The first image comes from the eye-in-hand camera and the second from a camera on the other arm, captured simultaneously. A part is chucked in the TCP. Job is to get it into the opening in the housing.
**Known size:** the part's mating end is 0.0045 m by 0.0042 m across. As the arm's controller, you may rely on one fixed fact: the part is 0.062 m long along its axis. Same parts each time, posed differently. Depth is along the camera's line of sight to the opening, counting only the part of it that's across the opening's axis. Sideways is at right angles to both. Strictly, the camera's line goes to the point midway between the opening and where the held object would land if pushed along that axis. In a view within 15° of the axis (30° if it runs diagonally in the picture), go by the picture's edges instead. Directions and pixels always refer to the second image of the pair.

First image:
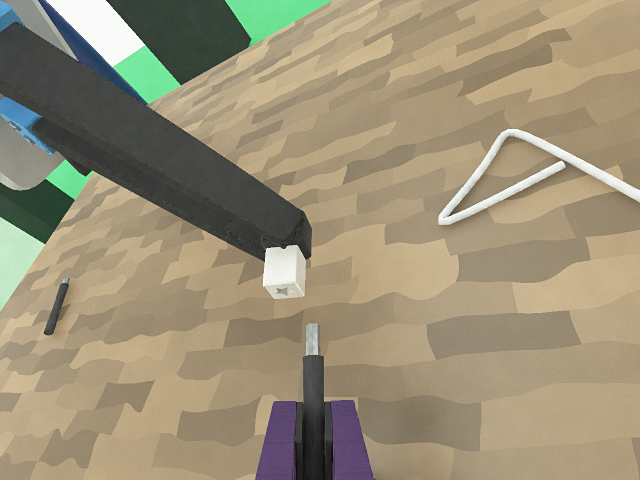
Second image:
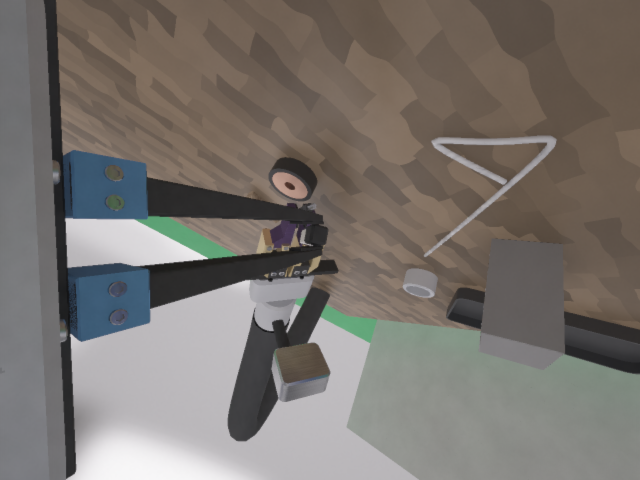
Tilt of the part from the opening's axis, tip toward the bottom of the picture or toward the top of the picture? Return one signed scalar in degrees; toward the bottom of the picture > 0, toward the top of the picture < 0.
3
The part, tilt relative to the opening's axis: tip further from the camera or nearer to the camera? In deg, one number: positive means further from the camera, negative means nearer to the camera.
-3

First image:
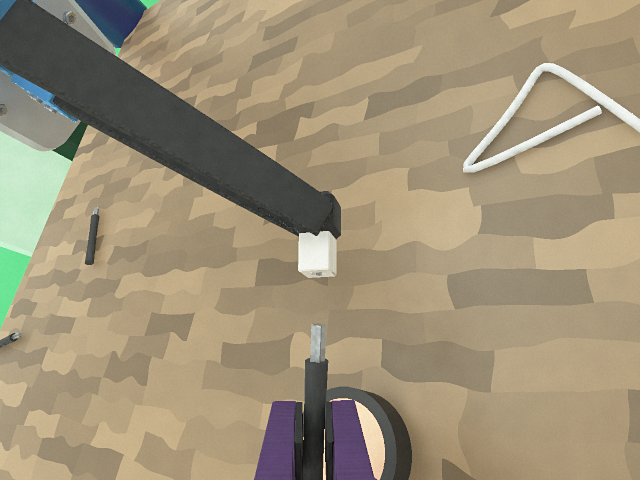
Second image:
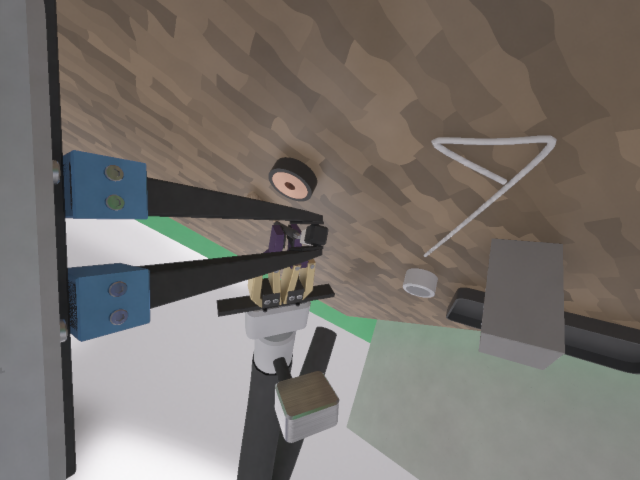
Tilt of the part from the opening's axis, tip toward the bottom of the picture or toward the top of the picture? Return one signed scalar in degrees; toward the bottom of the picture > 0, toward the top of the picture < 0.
18

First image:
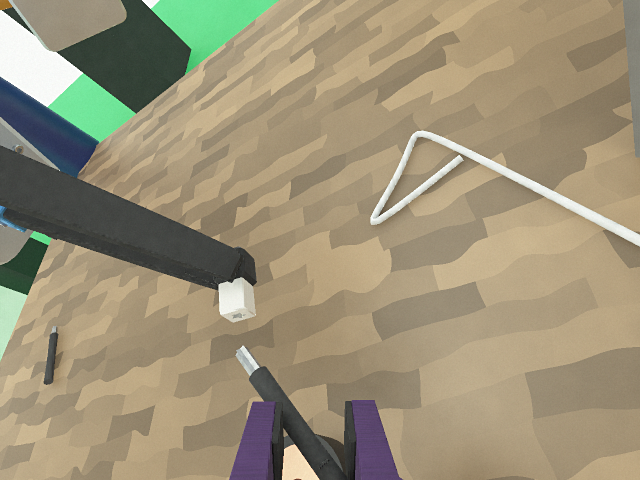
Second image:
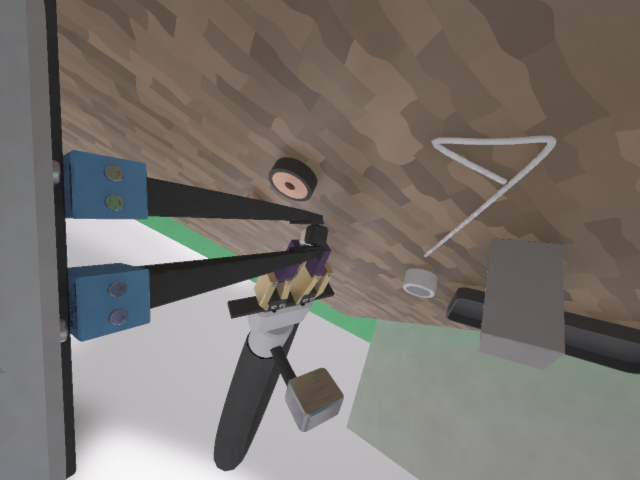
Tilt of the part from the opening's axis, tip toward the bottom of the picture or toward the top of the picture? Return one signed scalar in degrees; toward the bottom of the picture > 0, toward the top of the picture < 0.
-13
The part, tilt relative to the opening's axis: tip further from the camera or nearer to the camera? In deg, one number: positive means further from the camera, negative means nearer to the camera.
-27

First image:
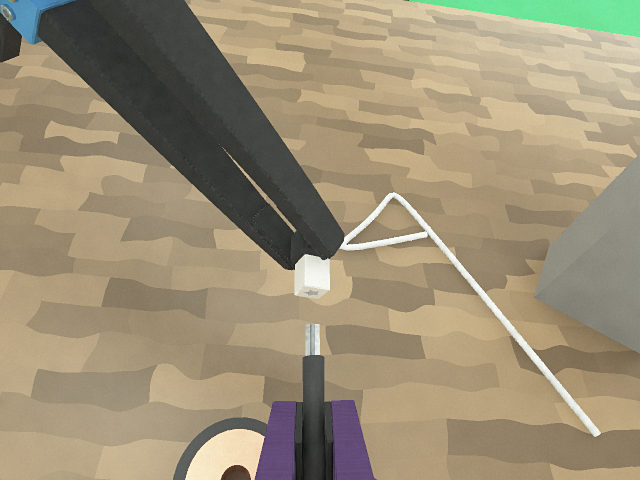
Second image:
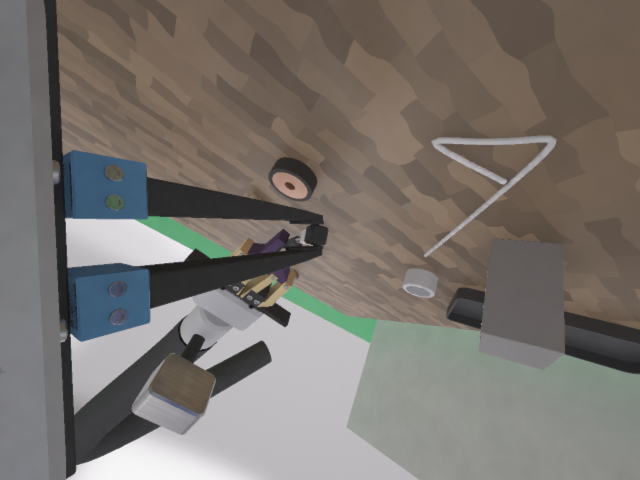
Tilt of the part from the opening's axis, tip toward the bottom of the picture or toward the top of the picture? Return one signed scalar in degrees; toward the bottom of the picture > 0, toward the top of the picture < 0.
0
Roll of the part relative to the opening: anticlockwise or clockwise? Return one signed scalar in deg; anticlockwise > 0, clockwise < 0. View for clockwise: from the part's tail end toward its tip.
0
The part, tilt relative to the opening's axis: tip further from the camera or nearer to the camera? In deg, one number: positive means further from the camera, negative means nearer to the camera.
0

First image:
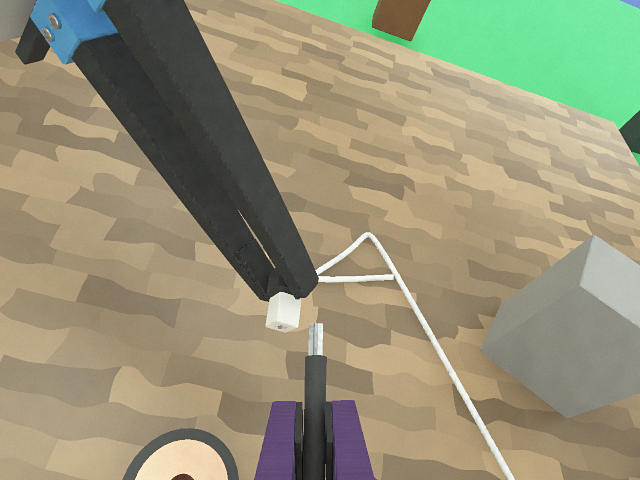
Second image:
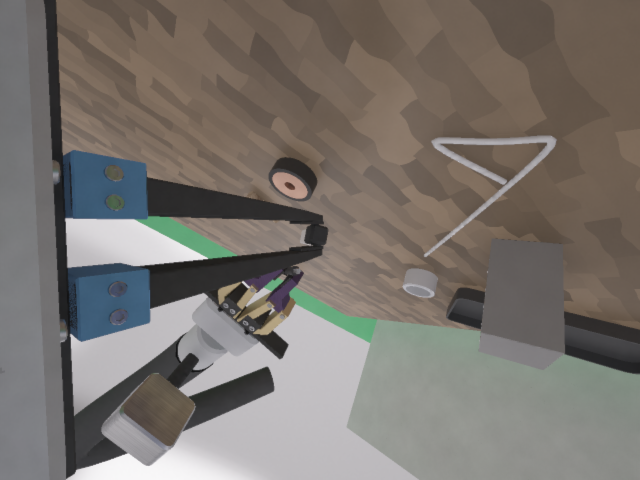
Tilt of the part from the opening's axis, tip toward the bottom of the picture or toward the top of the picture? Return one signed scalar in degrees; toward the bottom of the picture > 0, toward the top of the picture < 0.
-1
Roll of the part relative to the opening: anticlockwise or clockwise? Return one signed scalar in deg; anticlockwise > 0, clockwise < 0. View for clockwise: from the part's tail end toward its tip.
10
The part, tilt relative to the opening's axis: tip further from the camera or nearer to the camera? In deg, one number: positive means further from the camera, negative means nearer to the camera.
-5

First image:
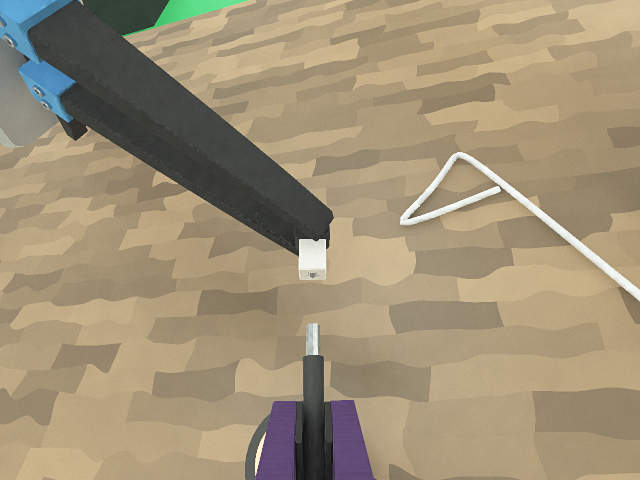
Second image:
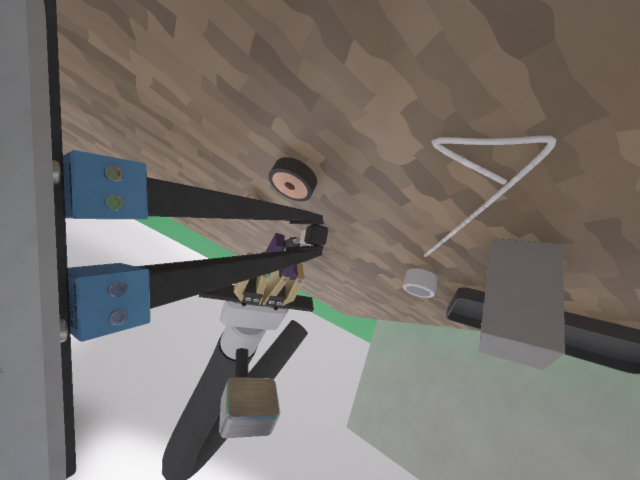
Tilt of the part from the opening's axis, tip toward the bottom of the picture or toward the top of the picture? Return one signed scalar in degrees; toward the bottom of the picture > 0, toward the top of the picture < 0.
0
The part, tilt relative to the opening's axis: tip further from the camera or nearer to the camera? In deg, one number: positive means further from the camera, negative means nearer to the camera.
0
